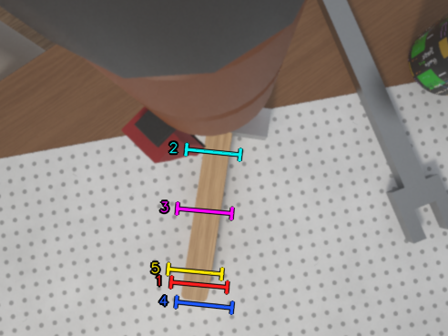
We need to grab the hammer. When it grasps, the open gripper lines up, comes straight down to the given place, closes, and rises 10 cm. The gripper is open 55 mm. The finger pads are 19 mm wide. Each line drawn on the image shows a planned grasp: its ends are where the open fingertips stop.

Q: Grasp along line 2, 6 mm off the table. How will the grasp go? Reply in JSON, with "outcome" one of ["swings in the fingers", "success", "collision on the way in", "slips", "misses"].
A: {"outcome": "success"}
